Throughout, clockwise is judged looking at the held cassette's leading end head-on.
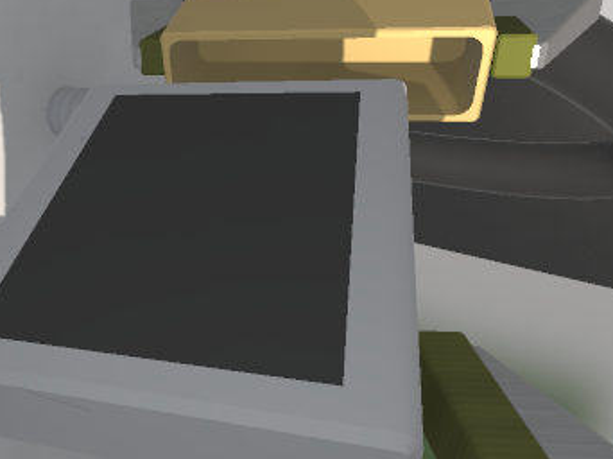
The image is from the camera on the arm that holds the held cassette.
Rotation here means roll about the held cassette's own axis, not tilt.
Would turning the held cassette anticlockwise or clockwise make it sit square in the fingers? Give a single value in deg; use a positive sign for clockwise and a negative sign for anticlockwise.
-9

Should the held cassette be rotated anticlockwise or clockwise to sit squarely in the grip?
anticlockwise

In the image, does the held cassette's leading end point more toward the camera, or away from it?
away
